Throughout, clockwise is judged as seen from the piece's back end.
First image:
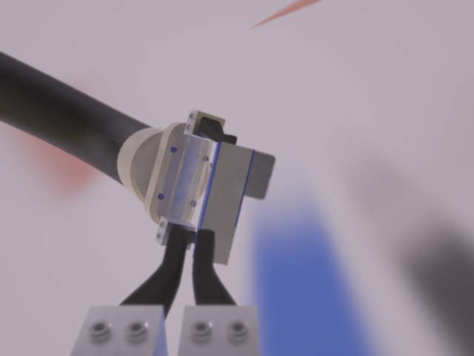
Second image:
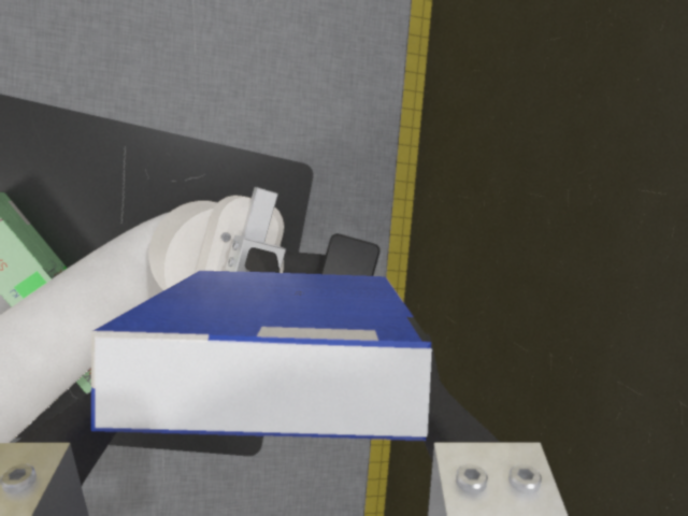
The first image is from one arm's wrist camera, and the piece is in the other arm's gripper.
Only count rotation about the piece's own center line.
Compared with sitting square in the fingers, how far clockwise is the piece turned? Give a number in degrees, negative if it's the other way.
+2
